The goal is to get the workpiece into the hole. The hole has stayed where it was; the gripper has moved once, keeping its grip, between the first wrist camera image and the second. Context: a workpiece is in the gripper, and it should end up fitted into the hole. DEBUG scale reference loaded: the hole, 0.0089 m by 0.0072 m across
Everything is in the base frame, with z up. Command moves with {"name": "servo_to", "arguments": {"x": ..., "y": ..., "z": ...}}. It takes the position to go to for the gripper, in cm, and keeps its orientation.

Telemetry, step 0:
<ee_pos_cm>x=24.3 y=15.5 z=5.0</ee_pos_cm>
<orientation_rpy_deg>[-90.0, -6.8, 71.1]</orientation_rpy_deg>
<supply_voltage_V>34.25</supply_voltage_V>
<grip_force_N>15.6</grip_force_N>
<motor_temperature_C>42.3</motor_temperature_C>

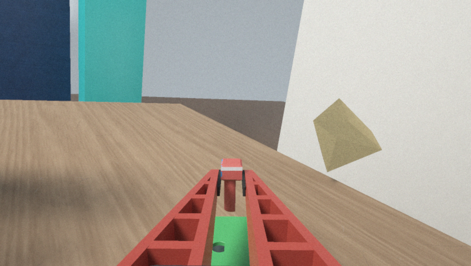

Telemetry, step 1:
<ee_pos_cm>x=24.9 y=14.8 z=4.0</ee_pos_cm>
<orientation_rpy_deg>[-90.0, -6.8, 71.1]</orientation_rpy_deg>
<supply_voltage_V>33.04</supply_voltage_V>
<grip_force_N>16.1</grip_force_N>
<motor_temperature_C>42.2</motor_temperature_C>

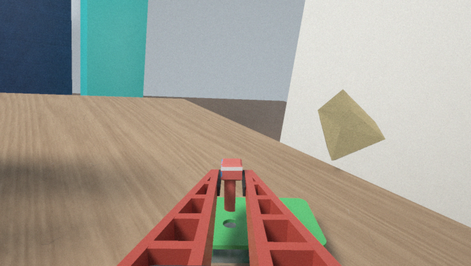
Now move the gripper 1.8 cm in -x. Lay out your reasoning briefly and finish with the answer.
Now at x=24.9 y=14.8 z=4.0
Move by x=-1.8 y=0.0 z=0.0
x: 24.9 - 1.8 = 23.1
y: 14.8 + 0.0 = 14.8
z: 4.0 + 0.0 = 4.0
Final answer: {"name": "servo_to", "arguments": {"x": 23.1, "y": 14.8, "z": 4.0}}
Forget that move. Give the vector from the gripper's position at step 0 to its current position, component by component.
x=0.6 y=-0.7 z=-1.0
